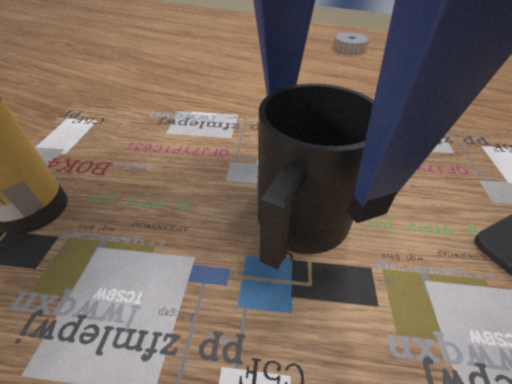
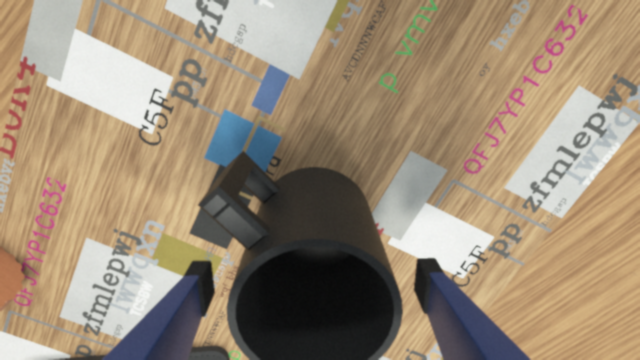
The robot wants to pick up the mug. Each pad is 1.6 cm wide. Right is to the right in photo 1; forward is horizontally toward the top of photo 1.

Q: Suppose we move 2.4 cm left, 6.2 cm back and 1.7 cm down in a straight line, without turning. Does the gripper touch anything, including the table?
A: Yes.
